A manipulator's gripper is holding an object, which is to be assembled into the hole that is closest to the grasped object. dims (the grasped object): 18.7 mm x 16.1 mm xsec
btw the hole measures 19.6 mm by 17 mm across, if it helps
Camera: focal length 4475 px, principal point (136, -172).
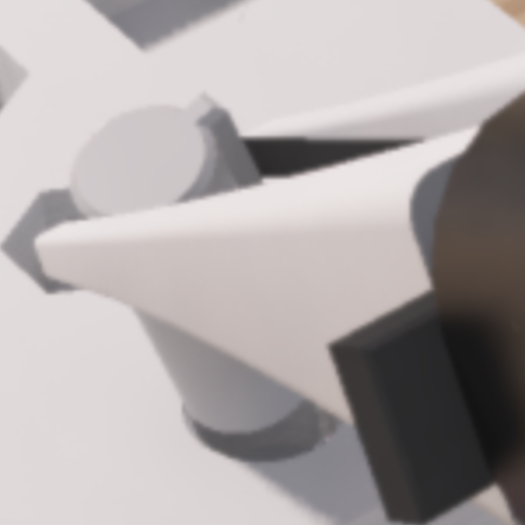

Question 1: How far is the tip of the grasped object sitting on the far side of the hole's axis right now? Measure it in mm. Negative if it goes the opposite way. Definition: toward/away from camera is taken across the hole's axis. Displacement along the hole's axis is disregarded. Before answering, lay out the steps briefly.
Tip at (250, 375), hole at (265, 403)
Gap along the axis ≈ 5.1 mm
Pushed straight in, it lands at (254, 409)
Its miss has a component of 4.4 px closer to the camera
Scale that way ≈ 6.15 px/mm
Offset = 4.4 / 6.15 = 0.7 mm
Answer: -0.7

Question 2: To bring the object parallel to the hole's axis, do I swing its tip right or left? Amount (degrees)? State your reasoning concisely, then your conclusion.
Tip at (250, 375)
30 mm back along its center line: (171, 223)
If it were straight, that would be at (225, 170)
The difference has a component of 59.2 px left
At about 9.35 px/mm, that's 59.2 / 9.35 = 6.3 mm
Its tail end leans asin(6.3 / 30) = 12° that way, so its tip points right
Answer: left, 12 degrees

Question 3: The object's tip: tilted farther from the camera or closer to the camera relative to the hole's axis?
farther

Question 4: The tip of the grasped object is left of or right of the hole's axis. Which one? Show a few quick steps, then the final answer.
Tip at (250, 375), hole at (265, 403)
Gap along the axis ≈ 5.1 mm
Pushed straight in, it lands at (254, 409)
Its miss has a component of 11.9 px left
Scale that way ≈ 8.92 px/mm
Offset = 11.9 / 8.92 = 1.3 mm
Answer: left
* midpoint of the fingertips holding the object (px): (157, 197)
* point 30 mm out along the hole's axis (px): (241, 201)
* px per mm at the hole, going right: 8.9
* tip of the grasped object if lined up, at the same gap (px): (261, 370)
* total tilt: 17 degrees
